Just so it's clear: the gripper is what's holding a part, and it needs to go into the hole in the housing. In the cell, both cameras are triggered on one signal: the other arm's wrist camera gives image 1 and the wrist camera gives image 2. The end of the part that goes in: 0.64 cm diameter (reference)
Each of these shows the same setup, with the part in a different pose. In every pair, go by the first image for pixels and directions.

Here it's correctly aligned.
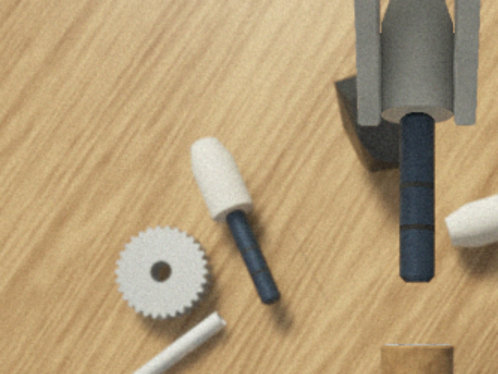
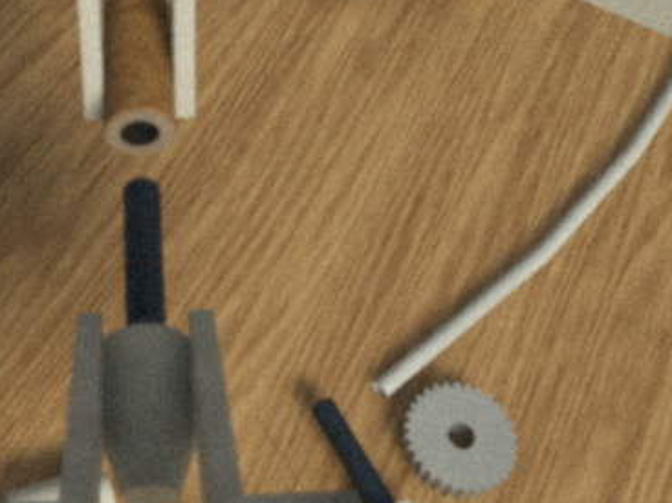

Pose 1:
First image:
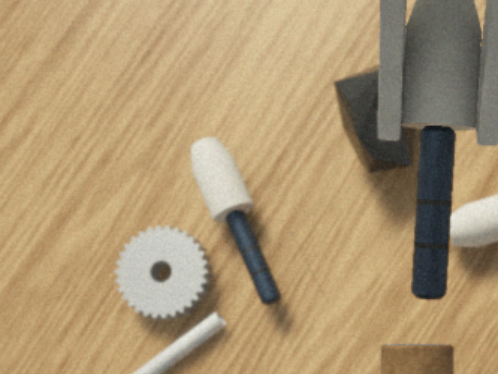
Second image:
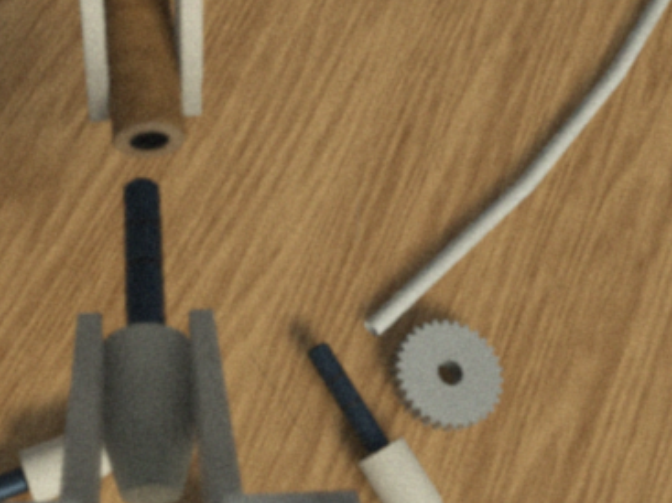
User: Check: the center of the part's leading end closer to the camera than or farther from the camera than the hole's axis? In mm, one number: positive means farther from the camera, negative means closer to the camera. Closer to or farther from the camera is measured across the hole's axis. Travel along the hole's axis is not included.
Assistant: 0
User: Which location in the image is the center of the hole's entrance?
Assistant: (417, 344)
